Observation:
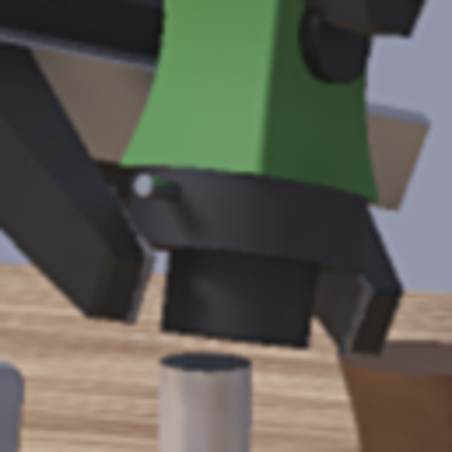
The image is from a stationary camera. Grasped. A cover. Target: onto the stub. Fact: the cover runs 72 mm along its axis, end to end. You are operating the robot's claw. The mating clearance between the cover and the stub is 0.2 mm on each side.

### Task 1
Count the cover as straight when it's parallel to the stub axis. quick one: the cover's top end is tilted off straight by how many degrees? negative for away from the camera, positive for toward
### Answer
-13°

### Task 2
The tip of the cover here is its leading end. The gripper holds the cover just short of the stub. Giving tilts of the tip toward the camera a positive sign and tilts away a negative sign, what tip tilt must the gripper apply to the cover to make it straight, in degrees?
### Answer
-13°
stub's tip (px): [205, 361]
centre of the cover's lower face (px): [234, 341]
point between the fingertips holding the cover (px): [252, 307]
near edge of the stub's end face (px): [205, 372]
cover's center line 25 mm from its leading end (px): [251, 195]
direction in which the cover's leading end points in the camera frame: [-0.12, 0.99, 0.05]
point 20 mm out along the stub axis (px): [206, 246]
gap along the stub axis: 3.8 mm
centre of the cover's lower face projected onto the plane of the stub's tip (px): [234, 363]
